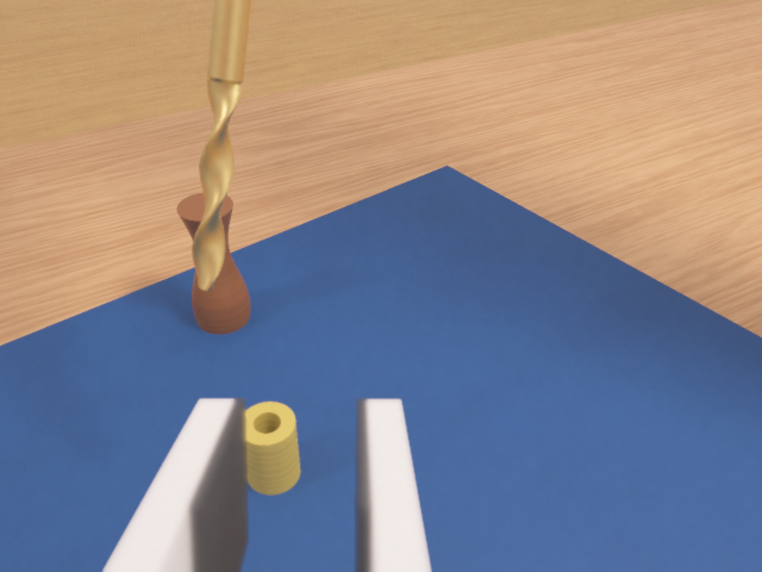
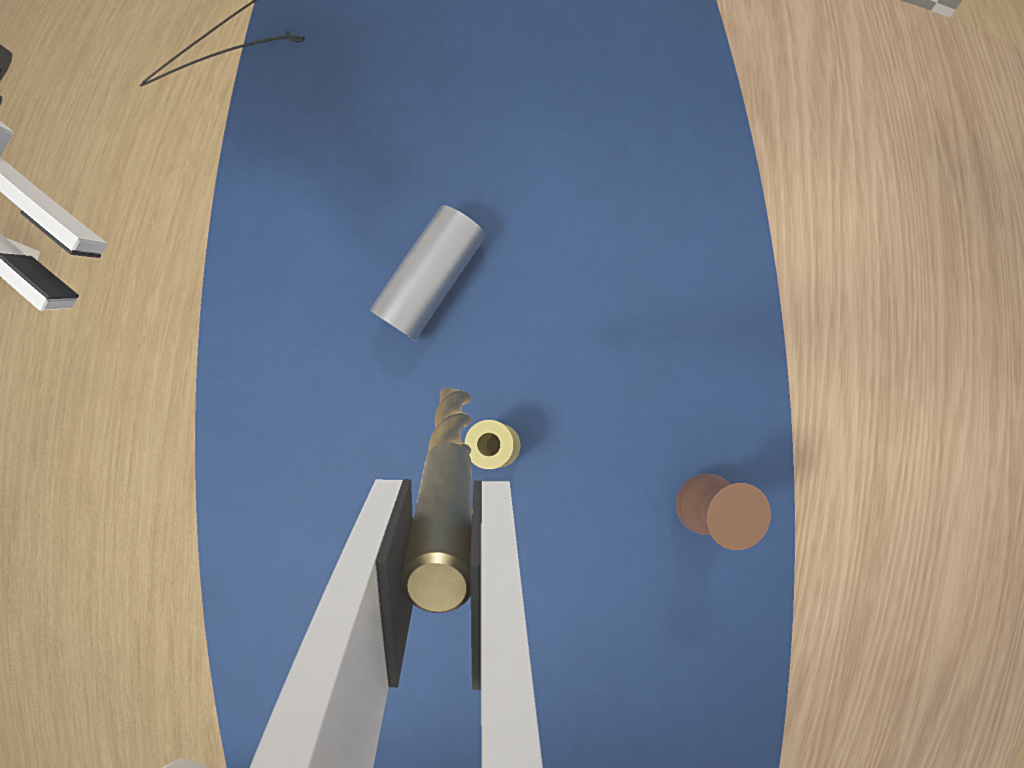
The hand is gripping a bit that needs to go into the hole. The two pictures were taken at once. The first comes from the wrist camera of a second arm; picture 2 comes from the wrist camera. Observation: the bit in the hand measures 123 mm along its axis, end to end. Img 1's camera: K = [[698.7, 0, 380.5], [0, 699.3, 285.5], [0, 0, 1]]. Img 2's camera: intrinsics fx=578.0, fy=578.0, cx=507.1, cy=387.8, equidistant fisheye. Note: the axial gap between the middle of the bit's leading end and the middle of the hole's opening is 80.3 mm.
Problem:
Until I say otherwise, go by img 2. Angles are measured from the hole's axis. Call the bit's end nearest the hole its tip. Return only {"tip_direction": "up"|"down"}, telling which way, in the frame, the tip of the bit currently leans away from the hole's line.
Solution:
{"tip_direction": "up"}

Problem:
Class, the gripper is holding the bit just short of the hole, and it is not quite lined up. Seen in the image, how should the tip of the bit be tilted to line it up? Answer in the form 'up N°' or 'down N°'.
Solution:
down 19°

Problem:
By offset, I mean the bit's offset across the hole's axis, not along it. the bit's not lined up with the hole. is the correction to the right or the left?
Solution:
to the left

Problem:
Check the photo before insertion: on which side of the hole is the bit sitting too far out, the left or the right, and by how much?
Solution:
The right, 1 mm

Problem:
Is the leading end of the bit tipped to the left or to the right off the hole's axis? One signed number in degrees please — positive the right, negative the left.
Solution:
-10

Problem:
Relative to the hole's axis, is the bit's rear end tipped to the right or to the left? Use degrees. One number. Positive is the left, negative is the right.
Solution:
-10

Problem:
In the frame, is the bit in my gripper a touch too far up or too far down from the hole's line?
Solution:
up

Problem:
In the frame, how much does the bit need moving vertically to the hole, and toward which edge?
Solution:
16 mm, toward the bottom edge
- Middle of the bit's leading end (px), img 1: [205, 285]
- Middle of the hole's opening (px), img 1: [267, 422]
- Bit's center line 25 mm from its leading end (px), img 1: [212, 214]
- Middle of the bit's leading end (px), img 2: [455, 396]
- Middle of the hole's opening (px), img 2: [488, 444]
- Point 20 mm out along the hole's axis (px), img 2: [481, 443]
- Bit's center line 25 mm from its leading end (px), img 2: [453, 415]
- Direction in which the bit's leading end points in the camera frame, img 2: [-0.06, -0.22, 0.97]
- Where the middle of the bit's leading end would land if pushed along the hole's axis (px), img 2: [490, 412]
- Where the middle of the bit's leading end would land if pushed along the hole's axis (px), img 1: [233, 439]

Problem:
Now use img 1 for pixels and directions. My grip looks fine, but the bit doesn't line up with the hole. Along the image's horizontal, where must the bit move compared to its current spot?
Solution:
To the right of it.

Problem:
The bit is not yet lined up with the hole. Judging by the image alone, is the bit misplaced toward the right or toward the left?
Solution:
Toward the left
